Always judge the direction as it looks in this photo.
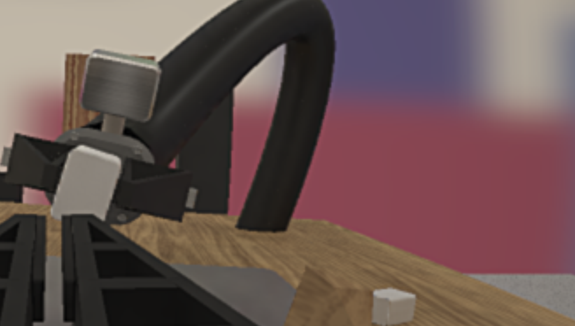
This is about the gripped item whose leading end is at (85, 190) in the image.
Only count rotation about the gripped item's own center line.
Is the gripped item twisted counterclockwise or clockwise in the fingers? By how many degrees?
6° clockwise
